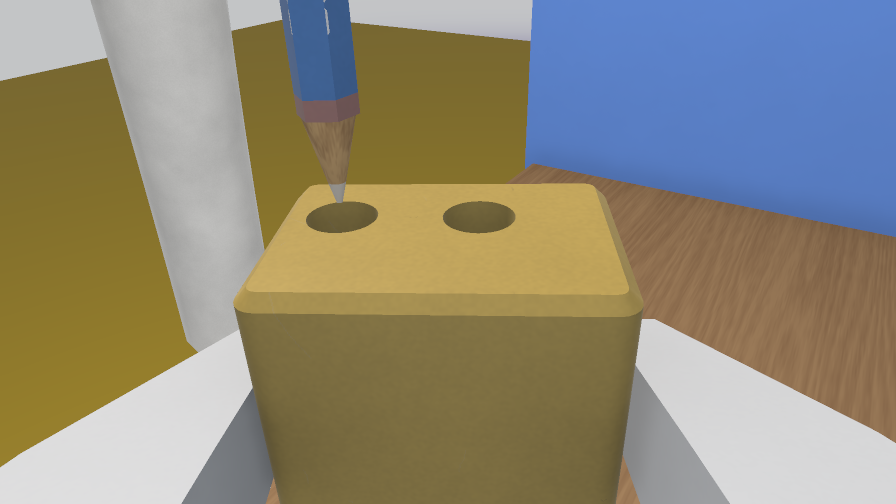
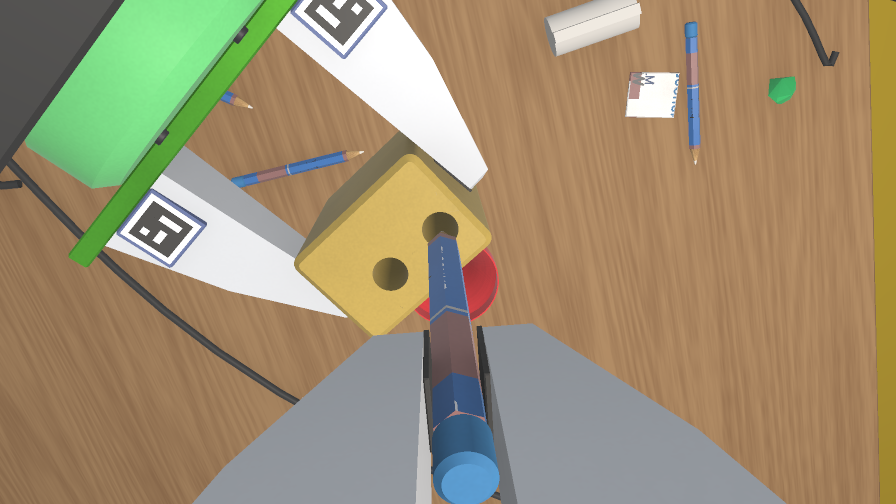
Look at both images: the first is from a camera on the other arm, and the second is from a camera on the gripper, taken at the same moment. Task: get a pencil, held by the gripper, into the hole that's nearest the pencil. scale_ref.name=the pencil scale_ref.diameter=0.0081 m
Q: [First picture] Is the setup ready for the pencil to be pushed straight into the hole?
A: Yes. It's lined up and straight, so push it straight in.

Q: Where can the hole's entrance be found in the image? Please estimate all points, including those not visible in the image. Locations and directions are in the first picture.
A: [342, 216]

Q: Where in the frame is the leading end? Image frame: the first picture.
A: [339, 201]

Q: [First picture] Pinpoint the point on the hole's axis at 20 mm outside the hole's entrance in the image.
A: [323, 67]

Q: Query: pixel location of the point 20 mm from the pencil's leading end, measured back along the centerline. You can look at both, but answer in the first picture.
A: [320, 50]

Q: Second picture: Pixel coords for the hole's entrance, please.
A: [440, 229]

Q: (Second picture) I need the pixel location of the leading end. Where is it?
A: [442, 232]

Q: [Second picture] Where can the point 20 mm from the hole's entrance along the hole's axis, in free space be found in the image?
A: [442, 255]

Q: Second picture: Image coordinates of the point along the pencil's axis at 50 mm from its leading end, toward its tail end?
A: [450, 314]

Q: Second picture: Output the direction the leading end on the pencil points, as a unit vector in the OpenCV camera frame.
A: [-0.04, -0.34, 0.94]

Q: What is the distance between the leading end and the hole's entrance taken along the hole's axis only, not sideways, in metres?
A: 0.0020 m

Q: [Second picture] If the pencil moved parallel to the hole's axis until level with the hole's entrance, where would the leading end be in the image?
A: [441, 230]

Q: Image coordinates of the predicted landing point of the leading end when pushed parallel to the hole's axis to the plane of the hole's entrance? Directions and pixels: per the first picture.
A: [341, 215]
